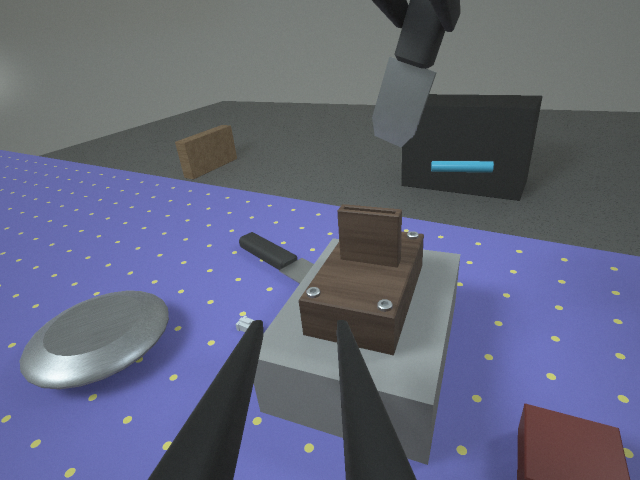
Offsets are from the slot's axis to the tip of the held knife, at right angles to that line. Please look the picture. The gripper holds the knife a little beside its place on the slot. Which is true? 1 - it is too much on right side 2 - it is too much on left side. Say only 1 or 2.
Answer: 1

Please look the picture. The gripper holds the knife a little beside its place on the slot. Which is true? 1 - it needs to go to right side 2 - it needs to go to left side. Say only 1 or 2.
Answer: 2

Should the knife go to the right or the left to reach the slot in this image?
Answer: The left

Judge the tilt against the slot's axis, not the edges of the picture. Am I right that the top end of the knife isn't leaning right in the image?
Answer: No

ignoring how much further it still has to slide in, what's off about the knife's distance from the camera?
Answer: it's too far

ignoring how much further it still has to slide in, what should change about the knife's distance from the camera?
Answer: make it closer

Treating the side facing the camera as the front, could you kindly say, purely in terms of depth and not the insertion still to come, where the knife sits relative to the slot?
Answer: Behind it

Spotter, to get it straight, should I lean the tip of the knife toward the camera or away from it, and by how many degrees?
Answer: Toward the camera, 1.8°

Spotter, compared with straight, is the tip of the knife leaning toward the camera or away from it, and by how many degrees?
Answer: Away from the camera, 1.8°
